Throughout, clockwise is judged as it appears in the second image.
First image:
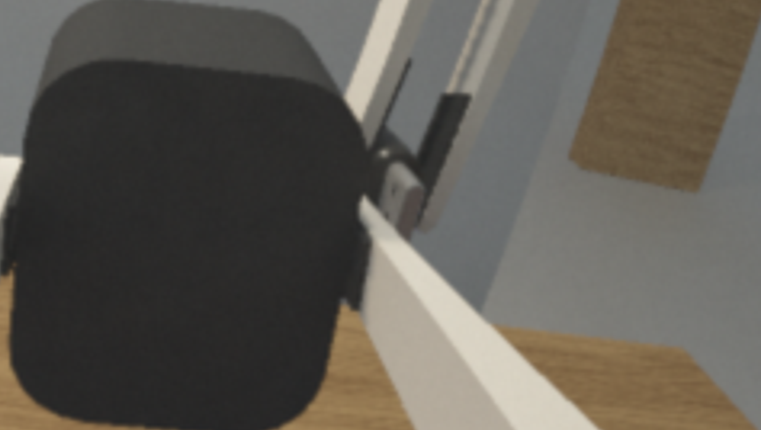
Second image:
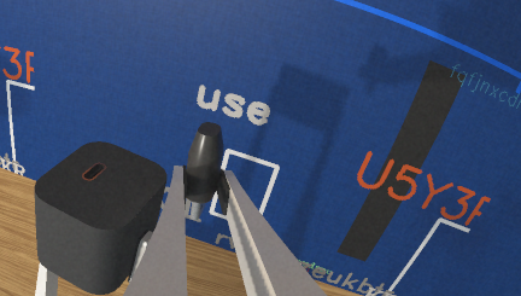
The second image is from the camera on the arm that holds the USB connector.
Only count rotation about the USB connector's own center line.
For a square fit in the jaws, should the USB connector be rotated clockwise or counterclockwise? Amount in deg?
18° counterclockwise

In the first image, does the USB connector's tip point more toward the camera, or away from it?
toward

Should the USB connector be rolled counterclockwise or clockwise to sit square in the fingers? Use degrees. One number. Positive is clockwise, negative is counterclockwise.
-18
